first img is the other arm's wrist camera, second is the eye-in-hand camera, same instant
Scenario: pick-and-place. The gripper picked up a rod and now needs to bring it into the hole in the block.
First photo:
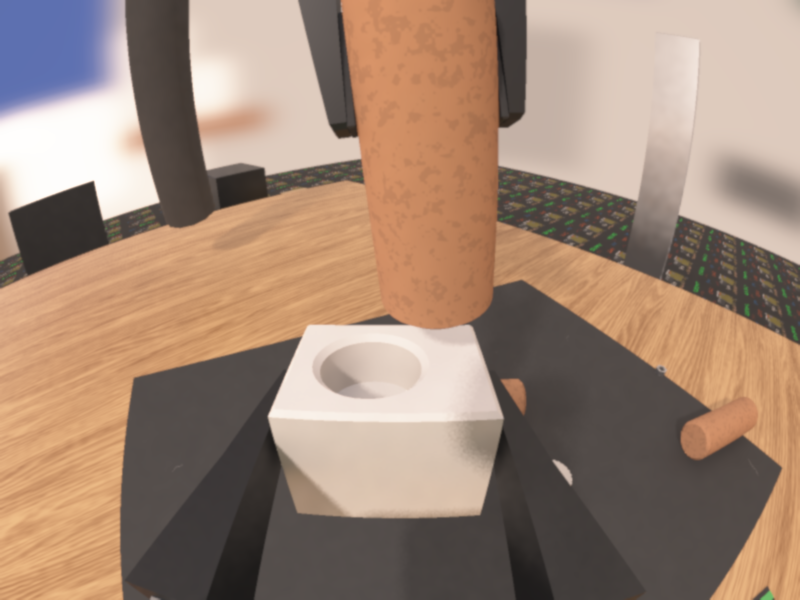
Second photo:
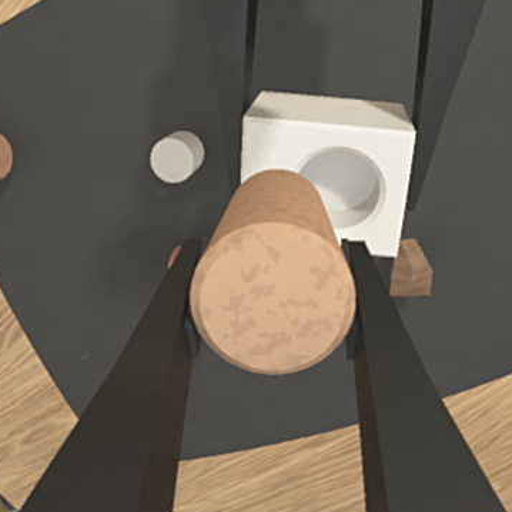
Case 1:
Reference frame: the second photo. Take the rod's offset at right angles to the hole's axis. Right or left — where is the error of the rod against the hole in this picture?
Left

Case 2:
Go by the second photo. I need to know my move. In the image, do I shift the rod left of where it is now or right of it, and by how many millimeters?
Right of it, 18 mm

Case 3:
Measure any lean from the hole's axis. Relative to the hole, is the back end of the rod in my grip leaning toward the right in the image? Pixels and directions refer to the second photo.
Yes

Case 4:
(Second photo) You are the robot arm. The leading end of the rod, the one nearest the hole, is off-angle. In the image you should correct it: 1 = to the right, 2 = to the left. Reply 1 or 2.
1

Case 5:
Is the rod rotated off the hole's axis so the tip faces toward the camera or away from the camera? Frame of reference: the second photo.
Away

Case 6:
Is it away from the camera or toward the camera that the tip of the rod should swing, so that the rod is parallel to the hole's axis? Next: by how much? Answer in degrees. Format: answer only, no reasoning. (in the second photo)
Toward, 13°

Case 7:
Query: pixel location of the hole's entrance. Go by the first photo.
(370, 362)

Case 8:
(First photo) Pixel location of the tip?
(437, 297)

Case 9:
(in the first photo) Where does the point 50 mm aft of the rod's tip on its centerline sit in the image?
(426, 103)

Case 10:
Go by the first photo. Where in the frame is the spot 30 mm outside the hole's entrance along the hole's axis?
(366, 262)

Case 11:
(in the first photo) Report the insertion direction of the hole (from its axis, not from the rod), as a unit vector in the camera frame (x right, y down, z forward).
[0.00, 0.91, 0.41]

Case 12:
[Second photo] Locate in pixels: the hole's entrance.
(337, 192)

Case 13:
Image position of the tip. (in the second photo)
(277, 214)

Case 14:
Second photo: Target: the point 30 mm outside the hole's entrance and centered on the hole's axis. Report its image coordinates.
(336, 231)

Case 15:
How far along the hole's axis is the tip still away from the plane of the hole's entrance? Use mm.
20 mm

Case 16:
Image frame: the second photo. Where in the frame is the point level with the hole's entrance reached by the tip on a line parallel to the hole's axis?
(283, 191)

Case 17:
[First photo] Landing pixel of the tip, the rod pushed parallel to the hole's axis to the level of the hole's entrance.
(434, 359)

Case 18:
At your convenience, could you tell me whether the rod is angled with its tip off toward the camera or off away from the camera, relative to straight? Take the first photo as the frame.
Away

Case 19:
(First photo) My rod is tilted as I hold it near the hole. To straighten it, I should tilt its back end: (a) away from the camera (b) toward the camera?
a
